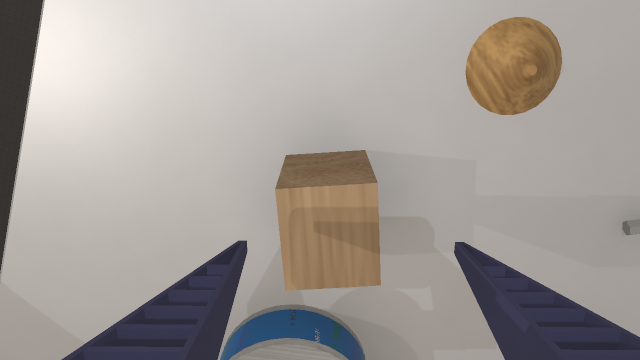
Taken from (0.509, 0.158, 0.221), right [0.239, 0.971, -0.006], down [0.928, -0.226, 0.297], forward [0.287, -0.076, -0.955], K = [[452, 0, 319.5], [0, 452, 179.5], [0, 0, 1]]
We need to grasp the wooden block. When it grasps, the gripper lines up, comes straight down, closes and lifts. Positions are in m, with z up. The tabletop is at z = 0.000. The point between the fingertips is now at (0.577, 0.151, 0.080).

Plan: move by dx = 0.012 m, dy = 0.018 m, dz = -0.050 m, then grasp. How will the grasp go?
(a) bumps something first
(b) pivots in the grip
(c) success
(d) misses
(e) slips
a

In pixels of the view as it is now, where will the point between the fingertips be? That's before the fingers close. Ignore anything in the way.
(387, 213)

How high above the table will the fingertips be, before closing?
0.030 m

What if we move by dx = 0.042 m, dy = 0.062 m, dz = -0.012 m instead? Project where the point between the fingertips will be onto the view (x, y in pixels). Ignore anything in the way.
(532, 295)

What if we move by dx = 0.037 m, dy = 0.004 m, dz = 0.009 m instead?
(386, 350)
